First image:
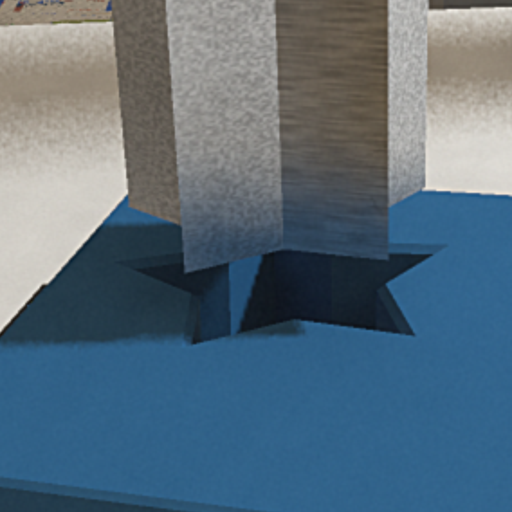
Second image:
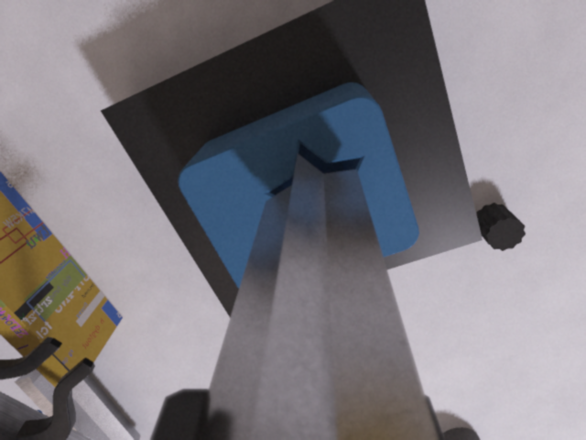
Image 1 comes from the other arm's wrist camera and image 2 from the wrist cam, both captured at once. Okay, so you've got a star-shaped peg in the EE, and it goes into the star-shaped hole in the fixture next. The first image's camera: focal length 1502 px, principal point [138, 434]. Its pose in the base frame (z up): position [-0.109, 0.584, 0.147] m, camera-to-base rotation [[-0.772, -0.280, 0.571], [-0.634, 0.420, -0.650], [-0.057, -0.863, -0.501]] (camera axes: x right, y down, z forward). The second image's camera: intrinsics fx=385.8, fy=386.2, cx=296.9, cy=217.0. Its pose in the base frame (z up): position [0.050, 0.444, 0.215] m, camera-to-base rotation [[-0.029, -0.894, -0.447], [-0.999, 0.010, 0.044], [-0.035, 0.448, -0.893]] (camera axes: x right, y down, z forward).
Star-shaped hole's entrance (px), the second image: [319, 190]
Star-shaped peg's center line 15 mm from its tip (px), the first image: [274, 94]
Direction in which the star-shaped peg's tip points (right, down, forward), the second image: [0.04, -0.43, 0.90]
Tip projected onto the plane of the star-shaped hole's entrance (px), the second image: [315, 190]

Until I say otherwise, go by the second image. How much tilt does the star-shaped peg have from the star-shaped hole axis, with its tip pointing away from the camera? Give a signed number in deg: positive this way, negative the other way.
+1
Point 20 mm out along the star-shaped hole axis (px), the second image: [320, 211]
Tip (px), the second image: [315, 199]
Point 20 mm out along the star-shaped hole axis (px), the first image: [284, 121]
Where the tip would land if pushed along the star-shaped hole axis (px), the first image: [279, 280]
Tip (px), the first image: [278, 214]
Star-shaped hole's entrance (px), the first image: [285, 275]

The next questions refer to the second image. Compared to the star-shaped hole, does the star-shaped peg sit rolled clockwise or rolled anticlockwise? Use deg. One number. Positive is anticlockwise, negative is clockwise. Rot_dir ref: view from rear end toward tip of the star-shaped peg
-1
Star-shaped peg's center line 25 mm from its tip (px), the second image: [315, 228]

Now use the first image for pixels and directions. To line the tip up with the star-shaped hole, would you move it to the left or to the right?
Right

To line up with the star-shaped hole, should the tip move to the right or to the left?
Right
